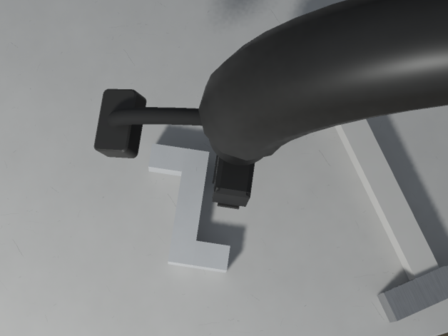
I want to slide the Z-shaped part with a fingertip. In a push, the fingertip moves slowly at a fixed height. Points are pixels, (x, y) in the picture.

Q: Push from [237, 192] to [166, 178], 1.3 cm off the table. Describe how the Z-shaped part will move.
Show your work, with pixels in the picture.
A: In the picture, it goes mostly left.
The center of mass is at [188, 207].
The push's line passes above the center of mass.
Pushing left, above the center of mass, turns it counterclockwise.
Answer: It slides, and turns counterclockwise by about 35° (seen from above).
